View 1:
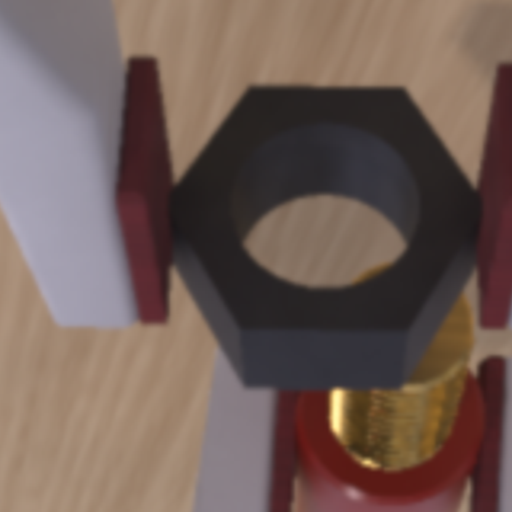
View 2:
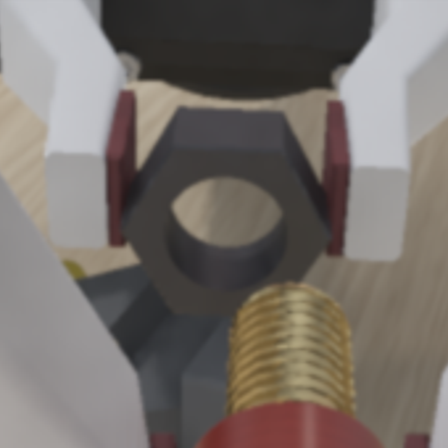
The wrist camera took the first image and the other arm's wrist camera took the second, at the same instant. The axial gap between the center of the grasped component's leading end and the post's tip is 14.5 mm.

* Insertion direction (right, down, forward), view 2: [0.00, 0.68, -0.73]
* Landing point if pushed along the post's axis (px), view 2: (220, 313)
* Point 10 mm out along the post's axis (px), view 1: (412, 274)
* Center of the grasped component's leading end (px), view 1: (324, 271)
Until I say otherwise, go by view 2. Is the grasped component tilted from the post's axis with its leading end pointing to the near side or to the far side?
Near side
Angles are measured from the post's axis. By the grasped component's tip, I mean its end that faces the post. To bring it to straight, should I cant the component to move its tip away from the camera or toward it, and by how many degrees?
Tip away from the camera, 4°
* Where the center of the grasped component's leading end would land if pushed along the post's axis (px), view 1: (322, 342)
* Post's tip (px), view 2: (289, 332)
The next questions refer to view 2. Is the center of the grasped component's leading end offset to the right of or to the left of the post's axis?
Left
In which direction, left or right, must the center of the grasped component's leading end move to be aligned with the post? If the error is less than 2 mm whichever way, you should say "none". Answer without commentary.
Right
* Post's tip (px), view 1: (404, 322)
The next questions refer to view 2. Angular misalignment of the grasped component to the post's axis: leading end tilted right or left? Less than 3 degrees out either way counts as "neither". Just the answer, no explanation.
neither
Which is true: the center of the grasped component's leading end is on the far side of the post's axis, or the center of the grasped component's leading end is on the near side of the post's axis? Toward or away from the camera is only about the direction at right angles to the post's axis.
Near side
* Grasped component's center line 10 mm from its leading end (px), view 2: (228, 194)
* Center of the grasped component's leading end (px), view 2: (226, 236)
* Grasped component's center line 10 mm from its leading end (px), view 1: (325, 204)
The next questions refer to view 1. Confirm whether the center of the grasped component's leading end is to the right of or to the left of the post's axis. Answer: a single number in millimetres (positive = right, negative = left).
-7
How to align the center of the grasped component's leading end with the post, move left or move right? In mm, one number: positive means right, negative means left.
7
